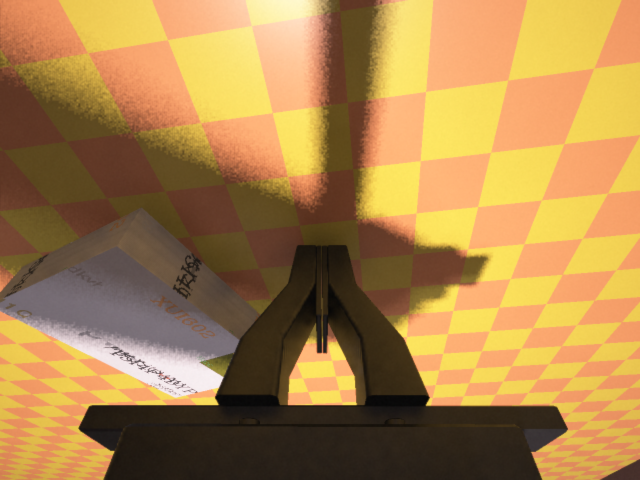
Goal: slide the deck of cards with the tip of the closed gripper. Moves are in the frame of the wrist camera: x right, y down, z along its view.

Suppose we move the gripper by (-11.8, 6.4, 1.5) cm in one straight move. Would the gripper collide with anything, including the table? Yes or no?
Yes
